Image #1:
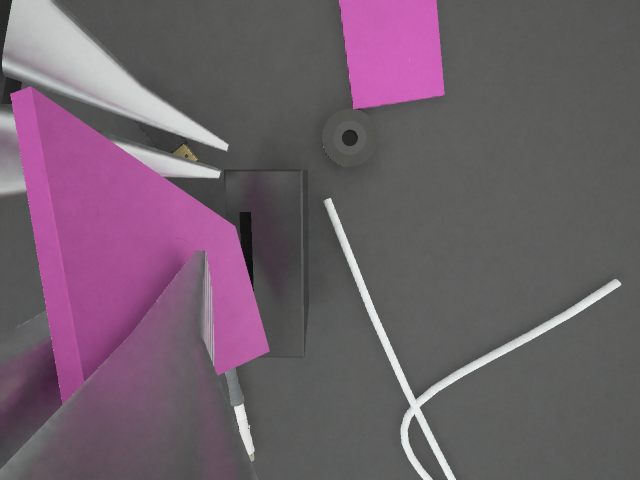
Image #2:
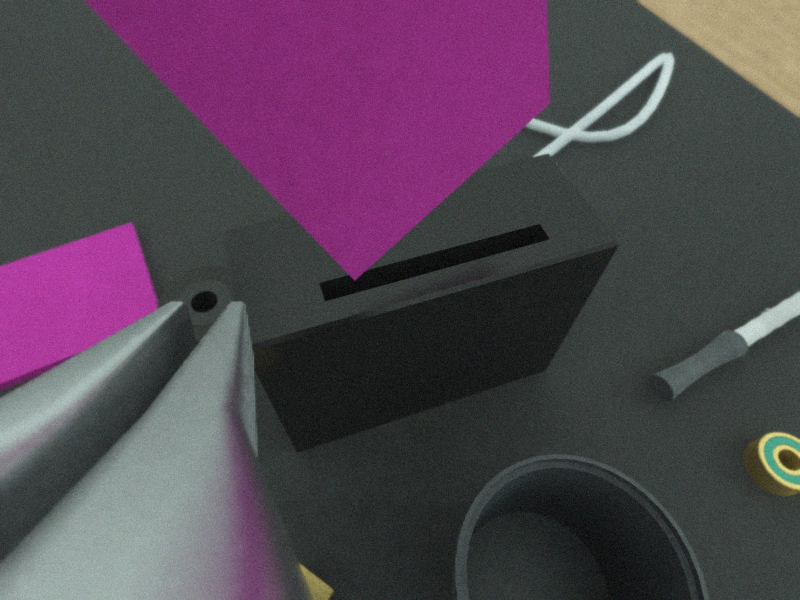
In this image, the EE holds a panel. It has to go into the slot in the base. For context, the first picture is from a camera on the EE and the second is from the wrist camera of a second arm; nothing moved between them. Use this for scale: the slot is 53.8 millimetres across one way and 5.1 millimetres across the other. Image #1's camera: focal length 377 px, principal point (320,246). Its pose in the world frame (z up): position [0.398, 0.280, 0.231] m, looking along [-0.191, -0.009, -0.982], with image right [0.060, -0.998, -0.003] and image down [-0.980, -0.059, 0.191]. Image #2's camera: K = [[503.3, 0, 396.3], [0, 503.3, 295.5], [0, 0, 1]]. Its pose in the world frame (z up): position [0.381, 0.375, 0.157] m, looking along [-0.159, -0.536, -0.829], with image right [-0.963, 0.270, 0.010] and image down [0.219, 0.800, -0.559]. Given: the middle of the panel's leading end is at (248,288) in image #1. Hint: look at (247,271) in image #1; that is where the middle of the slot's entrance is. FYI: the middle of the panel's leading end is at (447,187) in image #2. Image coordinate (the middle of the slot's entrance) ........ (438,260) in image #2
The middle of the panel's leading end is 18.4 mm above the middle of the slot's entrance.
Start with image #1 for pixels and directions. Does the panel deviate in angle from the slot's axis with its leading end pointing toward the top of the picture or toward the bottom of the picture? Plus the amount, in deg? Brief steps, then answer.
Leading end at (248,288)
50 mm back along its center line: (195,277)
If it were straight, that would be at (212,343)
The difference has a component of 61.8 px toward the top of the picture
At about 3.51 px/mm, that's 61.8 / 3.51 = 17.6 mm
Its tail end leans asin(17.6 / 50) = 21° that way, so its leading end points toward the bottom of the picture
Answer: 21° down
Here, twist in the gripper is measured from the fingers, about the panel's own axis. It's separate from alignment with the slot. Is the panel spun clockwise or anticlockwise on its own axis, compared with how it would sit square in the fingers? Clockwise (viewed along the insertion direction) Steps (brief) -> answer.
Across its leading end, its midline runs from (231,227) to (265,352)
Square in the fingers, that would run from (250,224) to (245,355)
So it's rolled about 18° anticlockwise
Answer: anticlockwise
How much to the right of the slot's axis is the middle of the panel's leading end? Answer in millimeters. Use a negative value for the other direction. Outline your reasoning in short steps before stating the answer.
Leading end at (248,288), slot at (247,271)
Gap along the axis ≈ 18.4 mm
Pushed straight in, it lands at (255,275)
Its miss has a component of 8.2 px to the right
Scale that way ≈ 2.23 px/mm
Offset = 8.2 / 2.23 = 3.7 mm
Answer: 3.7
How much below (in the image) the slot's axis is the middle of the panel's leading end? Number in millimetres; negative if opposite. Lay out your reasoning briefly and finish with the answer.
Leading end at (248,288), slot at (247,271)
Gap along the axis ≈ 18.4 mm
Pushed straight in, it lands at (255,275)
Its miss has a component of 3.9 px toward the bottom of the picture
Scale that way ≈ 2.16 px/mm
Offset = 3.9 / 2.16 = 1.8 mm
Answer: 1.8
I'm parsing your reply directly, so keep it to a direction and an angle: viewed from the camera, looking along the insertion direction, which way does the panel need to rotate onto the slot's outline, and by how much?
clockwise 19°
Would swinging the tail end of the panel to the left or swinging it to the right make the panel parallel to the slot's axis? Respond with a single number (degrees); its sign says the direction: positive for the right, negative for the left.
5
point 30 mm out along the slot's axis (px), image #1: (231,292)
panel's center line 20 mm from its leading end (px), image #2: (422,120)
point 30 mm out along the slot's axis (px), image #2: (451,154)
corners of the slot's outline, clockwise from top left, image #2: (319,283), (539,223), (550,239), (325,301)
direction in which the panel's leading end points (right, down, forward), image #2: [0.29, 0.35, 0.89]
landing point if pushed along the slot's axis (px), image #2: (439,246)
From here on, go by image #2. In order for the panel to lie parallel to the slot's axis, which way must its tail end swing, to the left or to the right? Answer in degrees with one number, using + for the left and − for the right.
-16
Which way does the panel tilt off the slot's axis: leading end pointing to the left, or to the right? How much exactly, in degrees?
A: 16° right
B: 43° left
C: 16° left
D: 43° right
A
